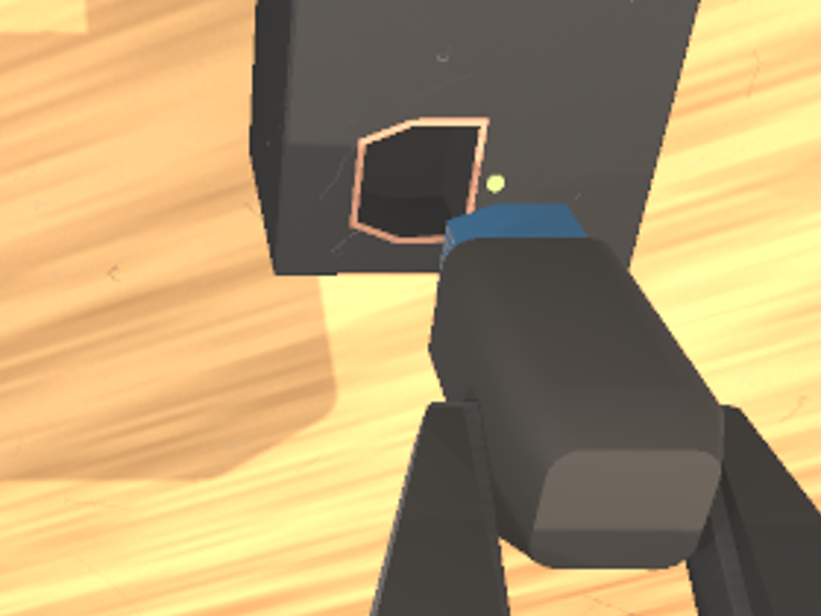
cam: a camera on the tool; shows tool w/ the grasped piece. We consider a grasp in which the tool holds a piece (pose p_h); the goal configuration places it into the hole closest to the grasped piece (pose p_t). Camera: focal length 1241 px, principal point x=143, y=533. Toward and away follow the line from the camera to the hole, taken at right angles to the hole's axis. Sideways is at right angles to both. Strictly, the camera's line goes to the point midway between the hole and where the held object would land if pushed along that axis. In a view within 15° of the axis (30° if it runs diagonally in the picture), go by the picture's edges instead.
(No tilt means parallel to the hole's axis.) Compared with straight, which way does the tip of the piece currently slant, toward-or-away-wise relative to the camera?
Away from the camera
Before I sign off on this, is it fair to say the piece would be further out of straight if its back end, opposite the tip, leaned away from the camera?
No
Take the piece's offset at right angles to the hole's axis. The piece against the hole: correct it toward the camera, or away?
toward the camera
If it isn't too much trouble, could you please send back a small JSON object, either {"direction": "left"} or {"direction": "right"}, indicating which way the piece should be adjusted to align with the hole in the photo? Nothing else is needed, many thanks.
{"direction": "left"}
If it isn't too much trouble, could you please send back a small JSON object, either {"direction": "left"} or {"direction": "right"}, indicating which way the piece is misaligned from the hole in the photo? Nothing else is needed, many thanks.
{"direction": "right"}
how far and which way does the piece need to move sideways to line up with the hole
4.3 mm left
